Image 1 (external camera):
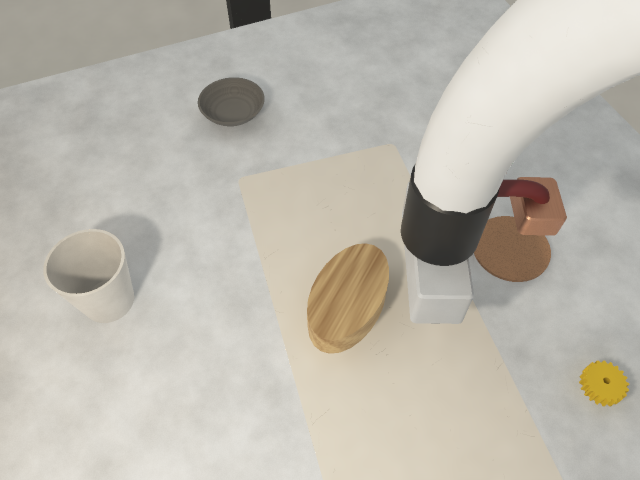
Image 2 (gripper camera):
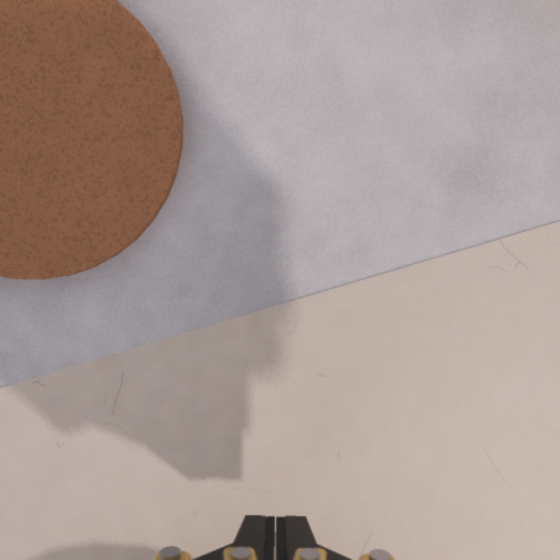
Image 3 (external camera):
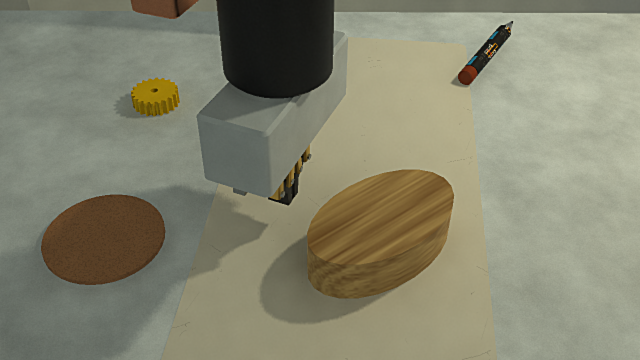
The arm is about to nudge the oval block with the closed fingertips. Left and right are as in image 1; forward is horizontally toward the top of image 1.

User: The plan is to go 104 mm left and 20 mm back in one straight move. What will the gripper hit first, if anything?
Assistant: The oval block
